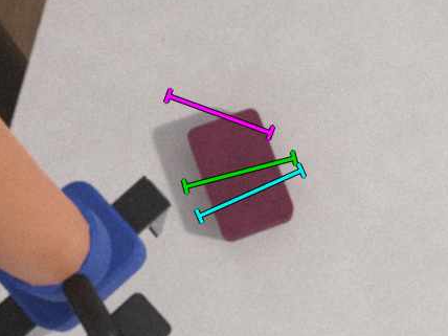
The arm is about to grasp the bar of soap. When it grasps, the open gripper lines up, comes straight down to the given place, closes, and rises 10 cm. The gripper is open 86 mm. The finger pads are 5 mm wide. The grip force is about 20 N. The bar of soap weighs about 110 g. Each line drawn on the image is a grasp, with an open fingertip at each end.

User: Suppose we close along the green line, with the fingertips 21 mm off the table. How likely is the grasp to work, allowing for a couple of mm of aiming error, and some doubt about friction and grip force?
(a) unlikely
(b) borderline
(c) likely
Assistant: c
